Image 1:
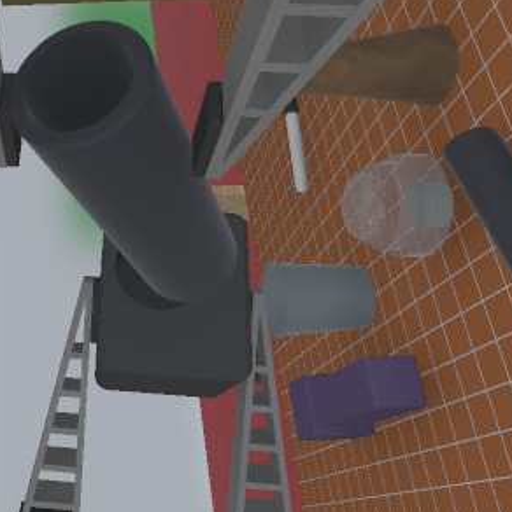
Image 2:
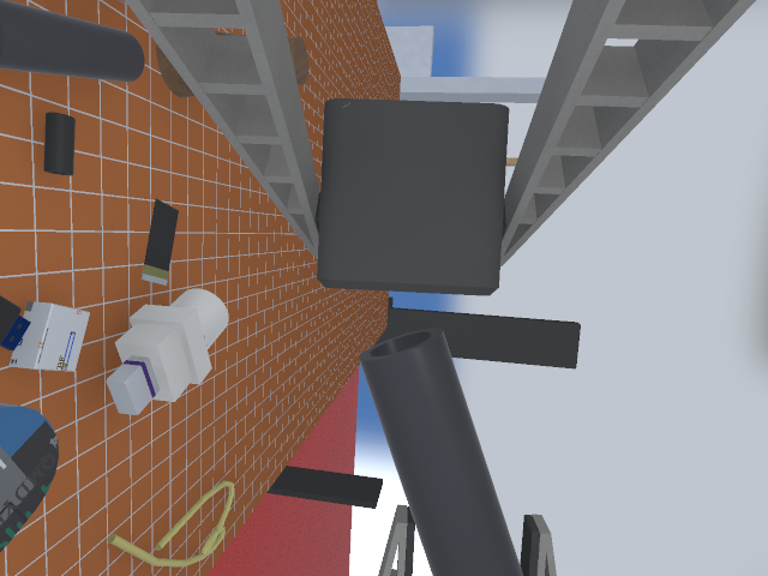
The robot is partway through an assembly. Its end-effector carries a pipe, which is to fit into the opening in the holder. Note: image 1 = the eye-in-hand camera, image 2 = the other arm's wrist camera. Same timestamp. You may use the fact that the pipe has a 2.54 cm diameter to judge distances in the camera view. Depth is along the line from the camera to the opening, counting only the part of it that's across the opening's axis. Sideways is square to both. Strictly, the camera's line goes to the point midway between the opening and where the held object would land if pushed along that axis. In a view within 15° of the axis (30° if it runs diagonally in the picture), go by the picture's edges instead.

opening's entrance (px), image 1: (159, 266)
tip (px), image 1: (187, 255)
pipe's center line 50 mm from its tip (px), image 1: (131, 166)
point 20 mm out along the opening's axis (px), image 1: (168, 243)
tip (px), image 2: (400, 343)
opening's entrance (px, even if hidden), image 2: (421, 287)
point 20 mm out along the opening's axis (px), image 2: (418, 356)
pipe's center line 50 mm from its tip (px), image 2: (454, 503)
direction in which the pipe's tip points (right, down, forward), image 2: [-0.32, -0.95, -0.06]
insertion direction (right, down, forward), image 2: [0.05, -1.00, -0.03]
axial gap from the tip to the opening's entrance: 16.3 mm
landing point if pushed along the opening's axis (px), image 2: (403, 287)
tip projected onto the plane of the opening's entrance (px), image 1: (178, 273)
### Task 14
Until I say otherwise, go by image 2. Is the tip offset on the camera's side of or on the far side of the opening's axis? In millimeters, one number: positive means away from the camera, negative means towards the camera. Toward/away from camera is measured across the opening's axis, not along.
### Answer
-2.0
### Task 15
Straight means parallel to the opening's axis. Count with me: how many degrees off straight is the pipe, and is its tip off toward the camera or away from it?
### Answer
3 degrees, toward the camera.
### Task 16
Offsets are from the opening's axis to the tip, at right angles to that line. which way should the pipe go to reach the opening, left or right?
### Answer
right
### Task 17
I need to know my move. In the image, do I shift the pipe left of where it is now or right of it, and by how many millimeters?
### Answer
Right of it, 5.3 mm
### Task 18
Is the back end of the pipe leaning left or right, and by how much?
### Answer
Right, 21°
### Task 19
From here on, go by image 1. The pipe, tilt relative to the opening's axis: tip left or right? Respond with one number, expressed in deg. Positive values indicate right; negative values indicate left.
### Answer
21
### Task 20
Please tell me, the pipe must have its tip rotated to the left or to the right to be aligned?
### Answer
To the left.
